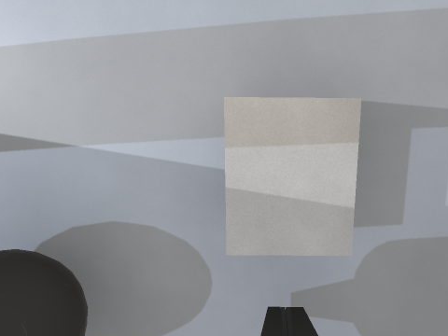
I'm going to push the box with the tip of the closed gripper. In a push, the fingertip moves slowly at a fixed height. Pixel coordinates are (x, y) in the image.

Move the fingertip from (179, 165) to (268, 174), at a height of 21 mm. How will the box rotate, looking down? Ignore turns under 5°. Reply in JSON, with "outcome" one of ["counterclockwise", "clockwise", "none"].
{"outcome": "none"}
